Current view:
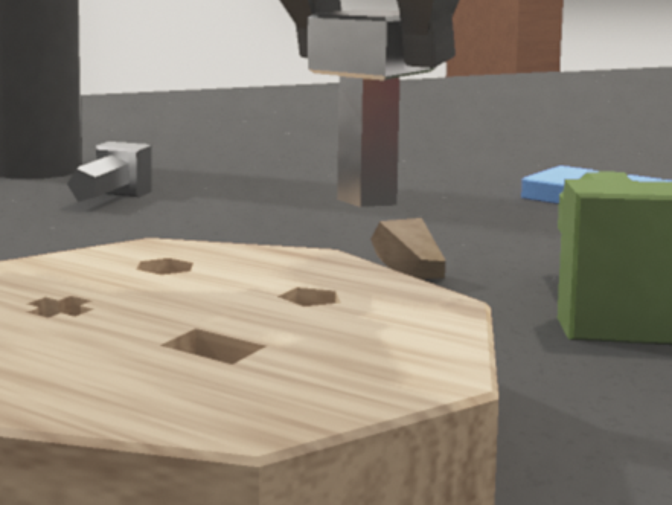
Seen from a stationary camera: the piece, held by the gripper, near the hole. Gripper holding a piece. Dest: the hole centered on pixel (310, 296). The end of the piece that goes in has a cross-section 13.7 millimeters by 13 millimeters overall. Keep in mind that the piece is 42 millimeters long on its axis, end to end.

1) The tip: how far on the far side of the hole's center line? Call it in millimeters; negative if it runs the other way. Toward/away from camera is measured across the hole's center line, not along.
6
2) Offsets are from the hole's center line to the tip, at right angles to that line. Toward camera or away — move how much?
6 mm toward the camera.
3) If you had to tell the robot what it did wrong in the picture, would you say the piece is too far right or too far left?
I'd say it's too far right.
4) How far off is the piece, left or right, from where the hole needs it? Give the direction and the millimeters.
13 mm right
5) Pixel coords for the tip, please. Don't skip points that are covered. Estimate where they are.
(369, 200)
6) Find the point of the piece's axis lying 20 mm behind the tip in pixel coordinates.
(371, 112)
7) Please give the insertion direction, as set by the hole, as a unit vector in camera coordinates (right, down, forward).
[0.01, 0.99, 0.16]
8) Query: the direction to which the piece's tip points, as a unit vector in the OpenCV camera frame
[0.01, 0.99, 0.16]
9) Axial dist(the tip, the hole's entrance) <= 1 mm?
no
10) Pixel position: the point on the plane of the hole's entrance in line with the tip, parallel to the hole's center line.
(367, 291)
